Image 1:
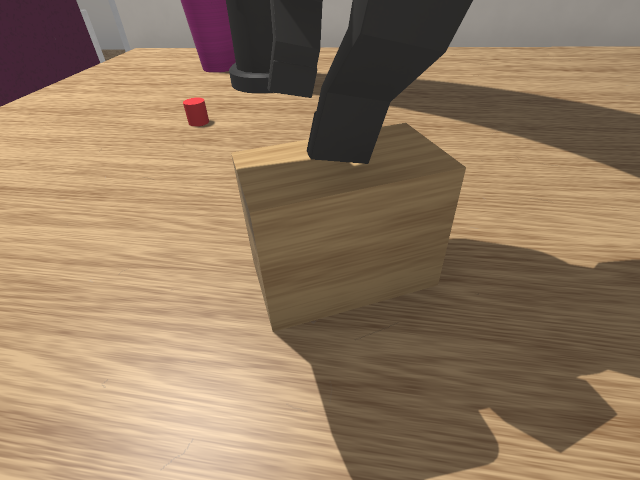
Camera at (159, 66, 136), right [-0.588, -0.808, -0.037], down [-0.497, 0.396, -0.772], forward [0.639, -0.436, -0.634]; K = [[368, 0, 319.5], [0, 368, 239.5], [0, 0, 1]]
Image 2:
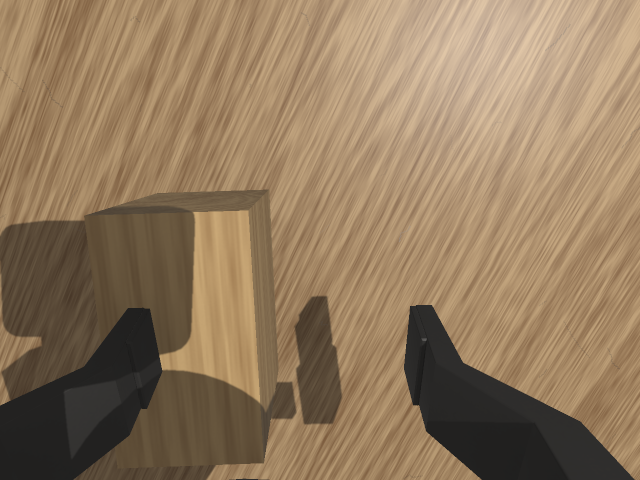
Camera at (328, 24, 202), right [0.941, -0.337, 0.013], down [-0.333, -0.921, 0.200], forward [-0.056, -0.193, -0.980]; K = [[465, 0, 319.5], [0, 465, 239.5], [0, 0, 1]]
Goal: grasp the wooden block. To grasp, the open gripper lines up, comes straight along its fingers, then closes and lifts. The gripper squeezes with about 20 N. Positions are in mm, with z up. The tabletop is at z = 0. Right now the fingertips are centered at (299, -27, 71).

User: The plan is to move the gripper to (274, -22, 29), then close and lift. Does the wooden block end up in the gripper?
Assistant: Yes

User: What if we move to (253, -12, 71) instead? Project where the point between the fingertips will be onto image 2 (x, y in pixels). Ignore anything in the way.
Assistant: (119, 344)

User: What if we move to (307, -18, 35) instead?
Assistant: (299, 272)
